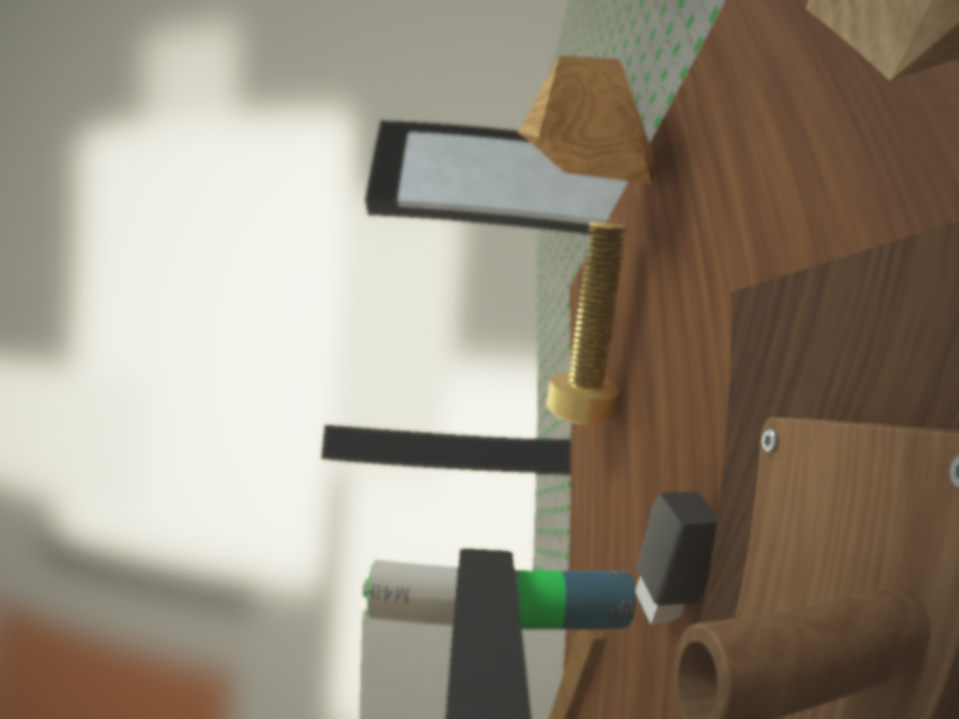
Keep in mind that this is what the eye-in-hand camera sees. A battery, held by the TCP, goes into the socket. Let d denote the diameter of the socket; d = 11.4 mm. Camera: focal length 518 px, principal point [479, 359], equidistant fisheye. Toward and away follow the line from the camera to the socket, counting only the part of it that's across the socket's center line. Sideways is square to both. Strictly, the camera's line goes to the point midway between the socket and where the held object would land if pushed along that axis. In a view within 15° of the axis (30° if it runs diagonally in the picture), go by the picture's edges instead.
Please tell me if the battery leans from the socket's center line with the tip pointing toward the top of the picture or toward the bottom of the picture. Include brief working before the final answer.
Tip at [627, 599]
30 mm back along its center line: [454, 596]
If it were straight, that would be at [454, 600]
The difference has a component of 5.0 px toward the top of the picture
At about 5.8 px/mm, that's 5.0 / 5.8 = 0.9 mm
Its back end leans asin(0.9 / 30) = 2° that way, so its tip points toward the bottom of the picture
Final answer: down

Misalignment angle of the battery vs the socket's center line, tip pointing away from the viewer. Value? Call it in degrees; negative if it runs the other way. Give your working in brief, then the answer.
If it were straight, the battery would be seen about 69° from end-on
It's seen about 71° from end-on
Its back end leans 71 - 69 = 2° away from the viewer, so its tip points toward the viewer
Final answer: -2

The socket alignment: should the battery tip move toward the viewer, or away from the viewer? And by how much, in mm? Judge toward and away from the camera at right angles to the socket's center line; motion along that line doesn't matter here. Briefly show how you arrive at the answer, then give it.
Tip at [627, 599], socket at [696, 680]
Gap along the axis ≈ 1.7 mm
Pushed straight in, it lands at [636, 598]
Its miss has a component of 56.4 px away from the viewer
Scale that way ≈ 2.69 px/mm
Offset = 56.4 / 2.69 = 21.0 mm
Final answer: toward, 21.0 mm

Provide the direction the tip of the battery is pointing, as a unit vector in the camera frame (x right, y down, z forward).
[1.00, 0.08, 0.03]
